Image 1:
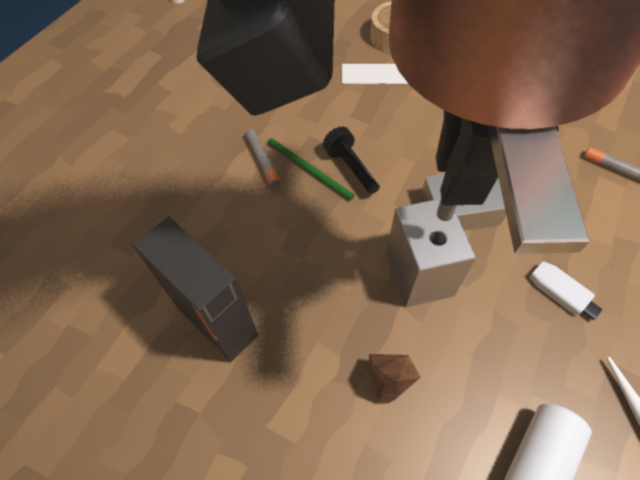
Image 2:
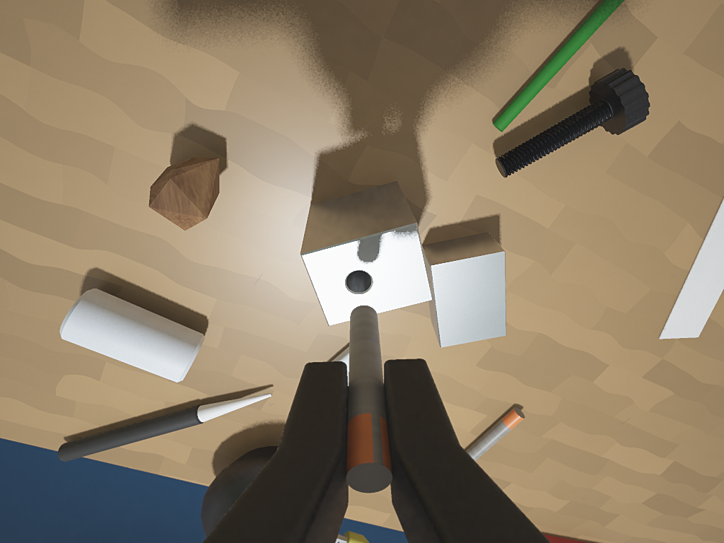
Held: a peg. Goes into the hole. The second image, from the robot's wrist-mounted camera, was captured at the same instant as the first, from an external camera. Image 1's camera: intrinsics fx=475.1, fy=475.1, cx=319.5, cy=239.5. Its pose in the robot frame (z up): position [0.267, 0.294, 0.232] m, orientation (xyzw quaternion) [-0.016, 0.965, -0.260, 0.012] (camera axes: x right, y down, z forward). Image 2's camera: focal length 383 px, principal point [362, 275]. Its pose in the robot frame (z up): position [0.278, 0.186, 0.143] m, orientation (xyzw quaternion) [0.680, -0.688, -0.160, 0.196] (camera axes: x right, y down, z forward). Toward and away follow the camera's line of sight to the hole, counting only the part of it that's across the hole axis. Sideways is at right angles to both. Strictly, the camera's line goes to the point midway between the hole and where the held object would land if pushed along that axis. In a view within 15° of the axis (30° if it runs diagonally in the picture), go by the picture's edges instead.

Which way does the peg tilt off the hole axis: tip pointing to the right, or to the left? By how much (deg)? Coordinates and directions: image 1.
1.4° right
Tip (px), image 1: [444, 214]

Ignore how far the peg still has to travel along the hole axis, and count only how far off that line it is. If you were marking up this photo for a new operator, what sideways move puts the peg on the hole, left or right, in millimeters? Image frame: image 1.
Right, 1.0 mm
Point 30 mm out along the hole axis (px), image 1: [452, 200]
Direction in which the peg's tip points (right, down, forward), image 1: [0.06, 0.47, 0.88]
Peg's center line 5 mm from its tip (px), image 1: [446, 207]
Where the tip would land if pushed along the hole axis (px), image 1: [436, 236]
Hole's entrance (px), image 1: [438, 237]
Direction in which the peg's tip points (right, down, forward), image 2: [-0.02, -0.45, 0.89]

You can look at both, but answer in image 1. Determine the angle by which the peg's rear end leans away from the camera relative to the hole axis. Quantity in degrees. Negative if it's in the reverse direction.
-2.8
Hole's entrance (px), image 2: [358, 282]
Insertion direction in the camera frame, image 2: [-0.05, -0.49, 0.87]
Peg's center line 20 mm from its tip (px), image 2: [365, 369]
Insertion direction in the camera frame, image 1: [0.02, 0.50, 0.86]
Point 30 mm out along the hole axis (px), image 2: [364, 347]
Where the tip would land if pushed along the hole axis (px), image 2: [360, 279]
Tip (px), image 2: [363, 316]
